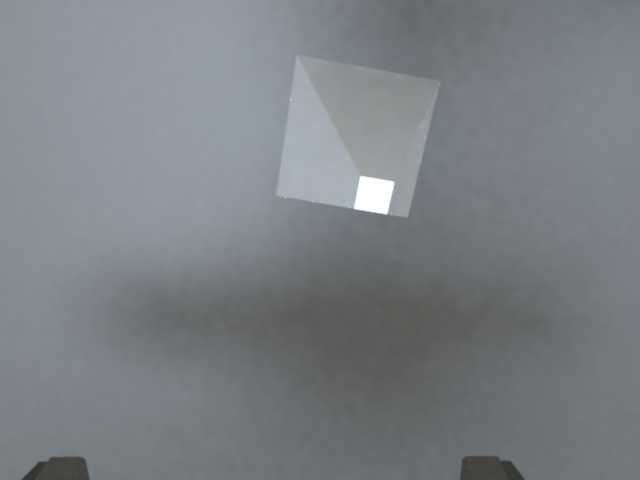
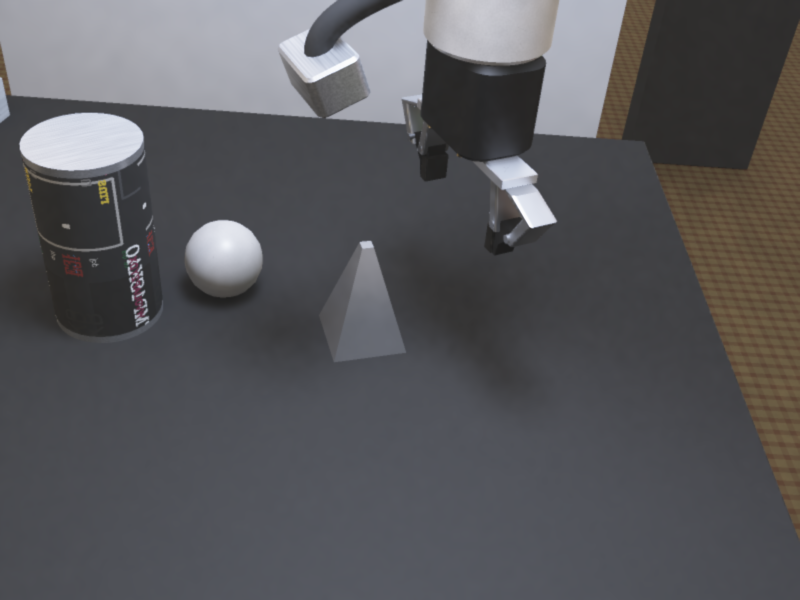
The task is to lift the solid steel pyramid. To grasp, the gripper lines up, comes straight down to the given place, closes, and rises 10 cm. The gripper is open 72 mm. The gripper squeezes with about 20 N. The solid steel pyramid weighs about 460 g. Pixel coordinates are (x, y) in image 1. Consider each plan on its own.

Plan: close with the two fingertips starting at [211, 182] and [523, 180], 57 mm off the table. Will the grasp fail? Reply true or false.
false

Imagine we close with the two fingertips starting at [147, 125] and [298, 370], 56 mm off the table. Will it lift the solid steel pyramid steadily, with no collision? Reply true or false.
false

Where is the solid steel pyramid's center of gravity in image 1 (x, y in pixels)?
[358, 151]

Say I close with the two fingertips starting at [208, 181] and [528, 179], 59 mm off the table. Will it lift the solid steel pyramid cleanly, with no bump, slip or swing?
Yes.

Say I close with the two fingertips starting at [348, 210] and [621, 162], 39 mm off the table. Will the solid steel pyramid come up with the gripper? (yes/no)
no

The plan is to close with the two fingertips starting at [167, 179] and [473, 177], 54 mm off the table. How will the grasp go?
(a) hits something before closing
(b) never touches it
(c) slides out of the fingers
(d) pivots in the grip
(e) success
e
